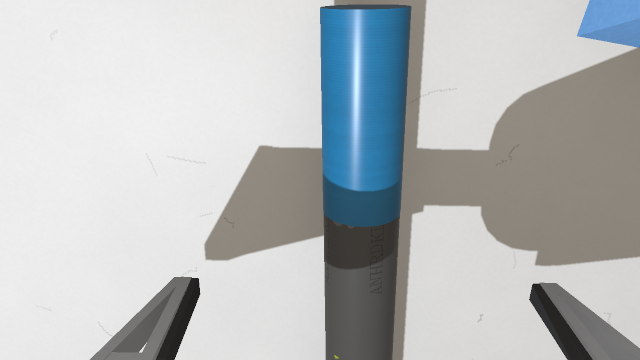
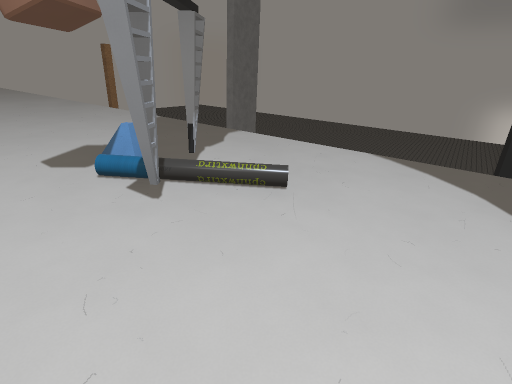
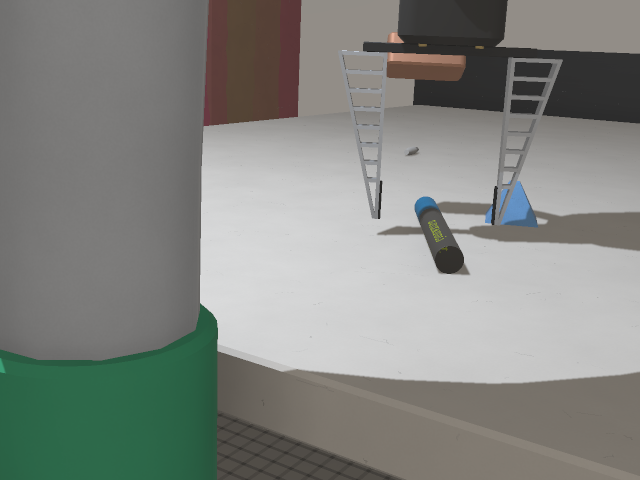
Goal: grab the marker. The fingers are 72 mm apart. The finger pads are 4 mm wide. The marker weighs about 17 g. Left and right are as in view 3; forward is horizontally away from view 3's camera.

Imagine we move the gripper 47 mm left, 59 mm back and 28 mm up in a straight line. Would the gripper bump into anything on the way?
No.
